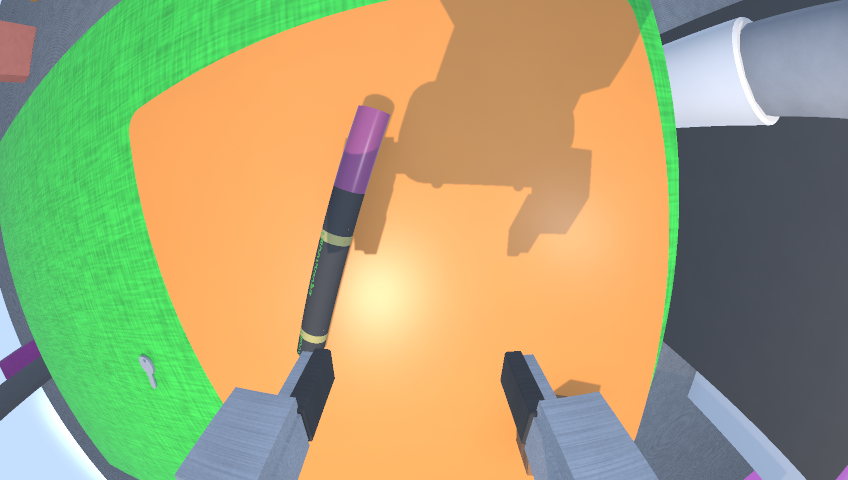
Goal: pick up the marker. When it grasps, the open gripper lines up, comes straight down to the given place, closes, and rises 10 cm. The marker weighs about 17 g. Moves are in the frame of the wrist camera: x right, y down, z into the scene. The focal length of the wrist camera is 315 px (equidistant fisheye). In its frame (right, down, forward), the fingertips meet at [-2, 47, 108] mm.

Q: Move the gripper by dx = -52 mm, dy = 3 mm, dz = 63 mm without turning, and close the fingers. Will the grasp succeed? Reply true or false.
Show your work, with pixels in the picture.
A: Open fingertips: [280, 322] and [383, 329]
Their height above the table: 5 mm
Way in: clear.
The fingers overlap it by 11 mm from their tips.
Width at the pads: 18 mm
Once gripped, the pads press on it head-on.
Weight: about 17 g
Center of mass: [334, 244], 52 mm horizontally from the middle of where it's gripped
The pads can hold that.
Answer: true
